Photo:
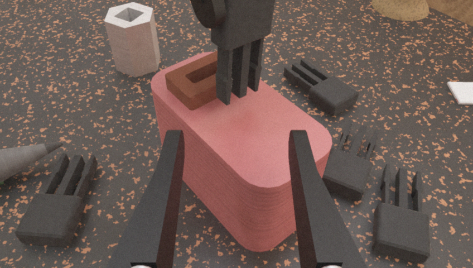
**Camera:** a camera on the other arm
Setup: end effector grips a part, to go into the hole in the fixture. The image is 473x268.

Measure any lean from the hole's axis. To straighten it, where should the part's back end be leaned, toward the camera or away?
It should be leaned toward the camera.
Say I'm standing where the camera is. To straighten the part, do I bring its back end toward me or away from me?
Toward
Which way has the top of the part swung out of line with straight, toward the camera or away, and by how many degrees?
Away from the camera, 2°
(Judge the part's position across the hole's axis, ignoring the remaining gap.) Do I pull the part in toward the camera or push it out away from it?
Push it out away from the camera, 15.6 mm.
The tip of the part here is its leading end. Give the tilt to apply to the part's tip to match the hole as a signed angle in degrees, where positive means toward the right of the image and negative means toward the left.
+2°
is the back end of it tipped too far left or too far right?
right
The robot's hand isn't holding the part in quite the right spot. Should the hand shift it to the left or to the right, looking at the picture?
It should shift it to the left.
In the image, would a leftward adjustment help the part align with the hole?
Yes
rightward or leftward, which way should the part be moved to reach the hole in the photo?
leftward
